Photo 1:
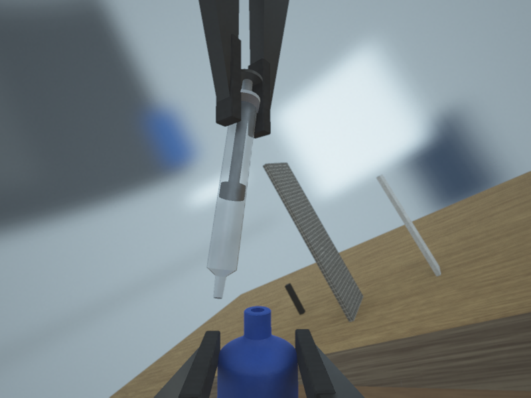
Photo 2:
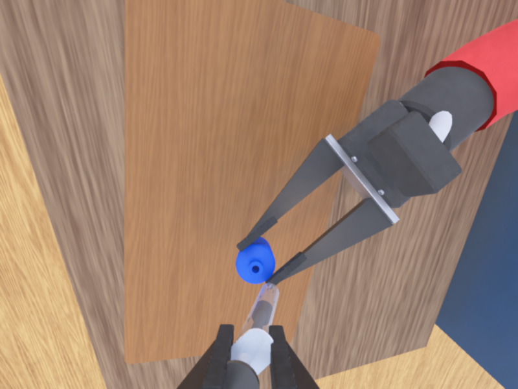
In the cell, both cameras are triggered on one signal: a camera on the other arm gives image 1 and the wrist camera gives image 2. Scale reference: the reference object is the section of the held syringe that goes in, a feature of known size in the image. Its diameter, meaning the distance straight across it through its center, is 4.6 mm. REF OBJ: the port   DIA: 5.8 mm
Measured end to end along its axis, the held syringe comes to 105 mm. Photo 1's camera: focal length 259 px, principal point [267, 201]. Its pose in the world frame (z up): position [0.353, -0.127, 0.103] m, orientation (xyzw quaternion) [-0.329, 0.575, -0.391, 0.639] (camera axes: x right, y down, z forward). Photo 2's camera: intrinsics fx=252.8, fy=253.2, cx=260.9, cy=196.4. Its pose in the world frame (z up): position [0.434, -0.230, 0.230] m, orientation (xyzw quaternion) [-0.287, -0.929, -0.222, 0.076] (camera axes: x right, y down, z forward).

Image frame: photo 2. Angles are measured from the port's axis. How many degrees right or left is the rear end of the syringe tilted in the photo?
10° left.
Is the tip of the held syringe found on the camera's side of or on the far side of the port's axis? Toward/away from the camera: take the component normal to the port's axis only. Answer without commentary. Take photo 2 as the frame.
Far side
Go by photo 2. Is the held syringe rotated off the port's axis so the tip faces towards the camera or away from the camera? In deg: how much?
Away, 2°
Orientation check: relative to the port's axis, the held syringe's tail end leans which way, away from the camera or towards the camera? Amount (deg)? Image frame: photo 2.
Towards, 2°
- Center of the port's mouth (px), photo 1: [257, 309]
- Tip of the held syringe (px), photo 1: [217, 298]
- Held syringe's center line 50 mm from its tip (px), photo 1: [233, 182]
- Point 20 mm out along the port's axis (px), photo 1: [257, 261]
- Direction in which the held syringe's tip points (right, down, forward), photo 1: [-0.10, 0.97, -0.23]
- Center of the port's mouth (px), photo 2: [255, 269]
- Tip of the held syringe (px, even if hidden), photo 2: [271, 287]
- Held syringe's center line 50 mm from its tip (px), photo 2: [261, 316]
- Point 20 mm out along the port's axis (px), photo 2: [255, 276]
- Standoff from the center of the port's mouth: 5.7 mm
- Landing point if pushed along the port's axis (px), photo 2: [271, 284]
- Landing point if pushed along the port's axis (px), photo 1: [217, 312]
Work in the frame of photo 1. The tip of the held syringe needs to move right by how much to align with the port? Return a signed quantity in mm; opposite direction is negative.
16.5
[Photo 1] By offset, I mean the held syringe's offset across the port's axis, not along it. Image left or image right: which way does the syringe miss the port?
Image left
